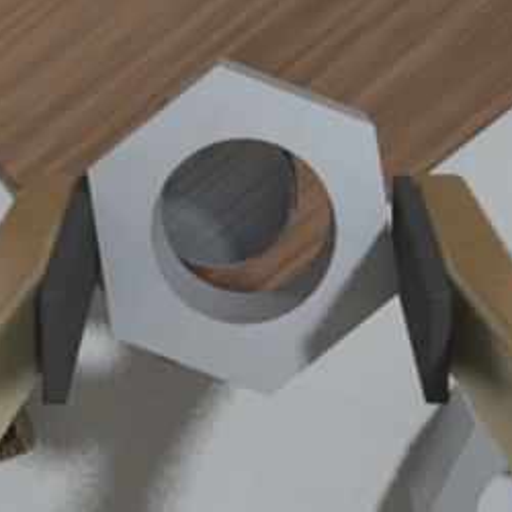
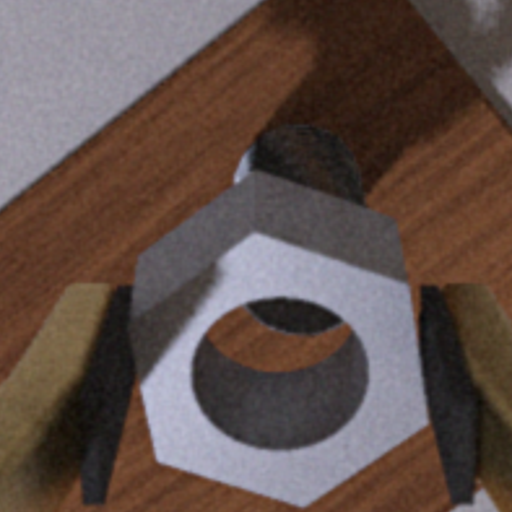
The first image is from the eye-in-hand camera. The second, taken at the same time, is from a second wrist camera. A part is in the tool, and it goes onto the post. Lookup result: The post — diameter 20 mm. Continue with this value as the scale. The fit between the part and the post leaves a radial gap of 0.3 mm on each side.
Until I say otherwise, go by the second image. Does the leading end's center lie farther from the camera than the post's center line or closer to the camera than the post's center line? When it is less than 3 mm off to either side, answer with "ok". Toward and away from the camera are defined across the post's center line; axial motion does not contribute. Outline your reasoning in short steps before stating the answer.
The second image: leading end at (278, 301), post at (302, 269)
The first image: leading end at (245, 208), post at (220, 196)
Let g be the gap along the axis, d the offset away from the second image's camera, and s the offset to the right in the second image
s ≈ -3.3 mm
In the second image it looks 3.8 mm out along the axis: 0.36 g + 0.93 d + 0.02 s = 3.8
In the first image it looks 1.2 mm out along the axis: 0.27 g - 0.96 d + 0.1 s = 1.2
Solving: g = 8.6 mm, d = 0.8 mm
=> ok
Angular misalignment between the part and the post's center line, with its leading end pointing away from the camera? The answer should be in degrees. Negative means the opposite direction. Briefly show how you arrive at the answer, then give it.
If it were straight, the part would be seen about 22° from end-on
It's seen about 30° from end-on
Its rear end leans 30 - 22 = 8° farther from the camera, so its leading end points closer to the camera
=> -8
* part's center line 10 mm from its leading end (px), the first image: (244, 221)
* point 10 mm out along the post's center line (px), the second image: (304, 298)
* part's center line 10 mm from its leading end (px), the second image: (279, 343)
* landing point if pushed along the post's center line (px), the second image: (278, 276)
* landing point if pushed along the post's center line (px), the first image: (245, 189)
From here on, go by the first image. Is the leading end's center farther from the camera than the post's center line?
no
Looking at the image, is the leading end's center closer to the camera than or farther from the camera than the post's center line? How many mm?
1.1 mm closer
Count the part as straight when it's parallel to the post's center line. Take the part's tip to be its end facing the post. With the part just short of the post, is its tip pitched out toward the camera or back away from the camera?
Back away from the camera
